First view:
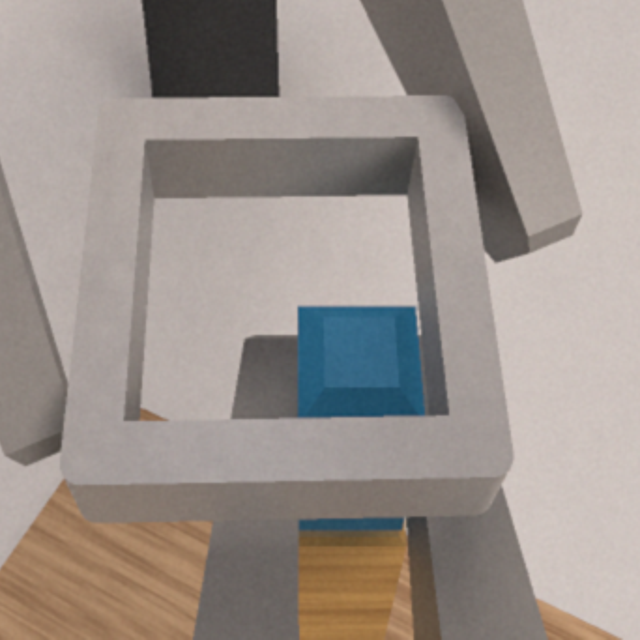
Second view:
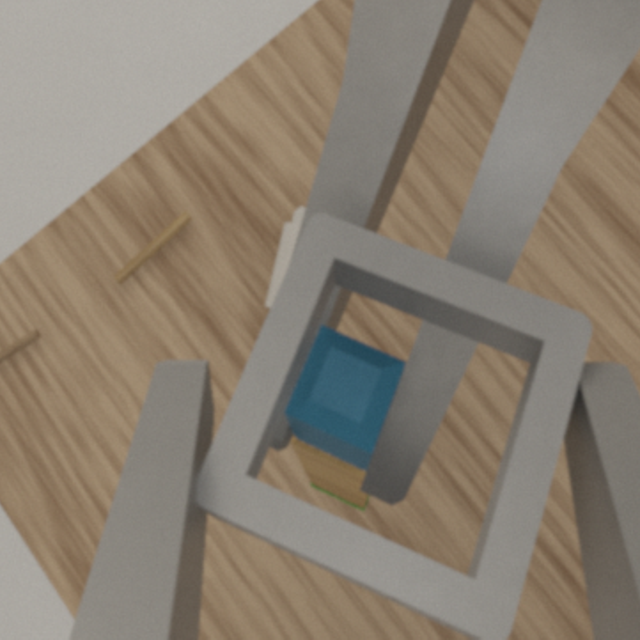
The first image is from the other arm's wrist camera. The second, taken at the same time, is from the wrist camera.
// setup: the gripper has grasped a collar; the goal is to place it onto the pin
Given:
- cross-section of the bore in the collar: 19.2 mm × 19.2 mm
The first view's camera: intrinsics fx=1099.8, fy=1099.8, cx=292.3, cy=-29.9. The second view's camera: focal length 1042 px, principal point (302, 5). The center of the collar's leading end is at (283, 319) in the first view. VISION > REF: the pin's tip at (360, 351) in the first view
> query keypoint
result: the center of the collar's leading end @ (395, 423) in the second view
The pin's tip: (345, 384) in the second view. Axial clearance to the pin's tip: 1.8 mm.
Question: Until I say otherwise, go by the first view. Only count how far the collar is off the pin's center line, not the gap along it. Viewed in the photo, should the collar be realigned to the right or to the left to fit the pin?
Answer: Right

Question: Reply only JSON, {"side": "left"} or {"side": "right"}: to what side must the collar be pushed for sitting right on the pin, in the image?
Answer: {"side": "right"}
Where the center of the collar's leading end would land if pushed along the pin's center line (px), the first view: (283, 330)
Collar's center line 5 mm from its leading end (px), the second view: (397, 413)
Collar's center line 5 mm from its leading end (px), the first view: (283, 288)

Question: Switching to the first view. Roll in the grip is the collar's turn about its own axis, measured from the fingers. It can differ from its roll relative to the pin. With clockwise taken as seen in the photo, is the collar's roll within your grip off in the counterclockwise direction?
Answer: No

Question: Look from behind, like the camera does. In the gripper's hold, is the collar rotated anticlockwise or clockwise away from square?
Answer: It's rotated clockwise by 22 degrees.

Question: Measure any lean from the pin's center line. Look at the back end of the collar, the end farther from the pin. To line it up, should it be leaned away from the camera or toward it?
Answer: Away

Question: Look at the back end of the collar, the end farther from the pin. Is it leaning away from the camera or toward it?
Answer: Toward it

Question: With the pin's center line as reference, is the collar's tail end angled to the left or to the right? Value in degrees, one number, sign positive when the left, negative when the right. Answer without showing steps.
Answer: -1
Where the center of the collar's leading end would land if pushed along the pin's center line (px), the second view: (394, 426)

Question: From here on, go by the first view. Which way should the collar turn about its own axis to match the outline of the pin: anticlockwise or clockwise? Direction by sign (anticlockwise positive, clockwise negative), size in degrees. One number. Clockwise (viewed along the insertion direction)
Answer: -1

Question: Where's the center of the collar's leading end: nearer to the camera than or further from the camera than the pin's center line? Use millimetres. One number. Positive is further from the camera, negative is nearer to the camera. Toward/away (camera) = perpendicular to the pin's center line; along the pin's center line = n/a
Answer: 1.3

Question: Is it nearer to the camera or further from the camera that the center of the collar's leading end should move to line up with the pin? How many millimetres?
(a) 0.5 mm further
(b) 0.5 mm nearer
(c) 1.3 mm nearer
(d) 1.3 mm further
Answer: c
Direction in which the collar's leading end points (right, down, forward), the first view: [-0.02, 0.65, 0.76]
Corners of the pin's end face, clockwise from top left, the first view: (323, 317), (394, 317), (399, 387), (325, 387)
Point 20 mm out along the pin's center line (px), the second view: (344, 344)

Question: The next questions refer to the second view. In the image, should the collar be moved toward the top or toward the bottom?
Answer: Top
